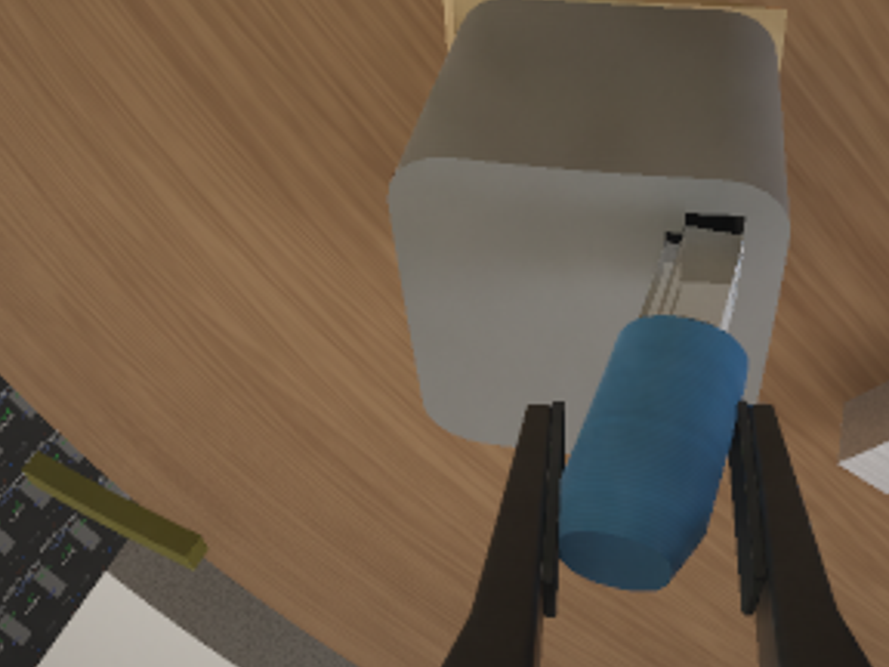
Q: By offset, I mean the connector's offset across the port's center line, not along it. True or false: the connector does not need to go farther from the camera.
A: False
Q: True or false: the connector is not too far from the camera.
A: True
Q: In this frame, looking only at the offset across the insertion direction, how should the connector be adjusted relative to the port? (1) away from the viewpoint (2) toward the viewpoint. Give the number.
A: 1
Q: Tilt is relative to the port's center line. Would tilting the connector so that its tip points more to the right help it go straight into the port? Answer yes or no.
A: no
